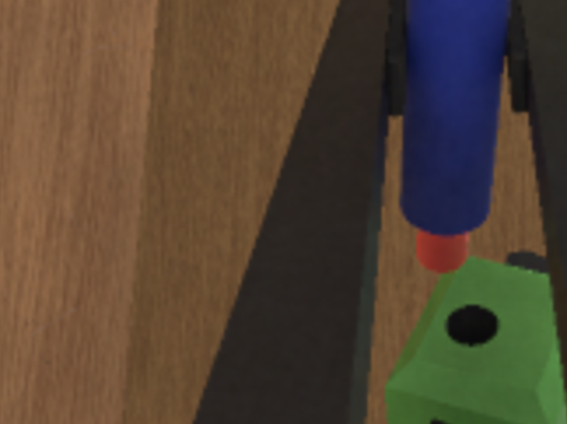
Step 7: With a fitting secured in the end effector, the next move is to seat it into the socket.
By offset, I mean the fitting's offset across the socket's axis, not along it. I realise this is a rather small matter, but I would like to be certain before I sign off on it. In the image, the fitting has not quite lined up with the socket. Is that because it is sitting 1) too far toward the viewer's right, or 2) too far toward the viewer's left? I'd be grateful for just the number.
2
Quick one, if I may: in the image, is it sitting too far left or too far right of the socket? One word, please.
left
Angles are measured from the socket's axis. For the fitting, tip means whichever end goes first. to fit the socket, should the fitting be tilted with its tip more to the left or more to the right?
right
